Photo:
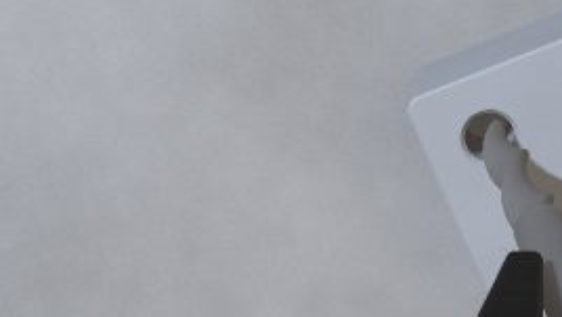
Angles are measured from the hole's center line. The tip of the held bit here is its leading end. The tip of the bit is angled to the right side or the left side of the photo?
It is angled to the left side.

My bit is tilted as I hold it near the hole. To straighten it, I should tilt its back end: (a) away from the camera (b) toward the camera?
b

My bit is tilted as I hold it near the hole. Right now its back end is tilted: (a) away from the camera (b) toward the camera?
a

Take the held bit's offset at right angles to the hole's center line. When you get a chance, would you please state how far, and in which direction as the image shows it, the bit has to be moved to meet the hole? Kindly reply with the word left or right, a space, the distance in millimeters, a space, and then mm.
left 1.7 mm
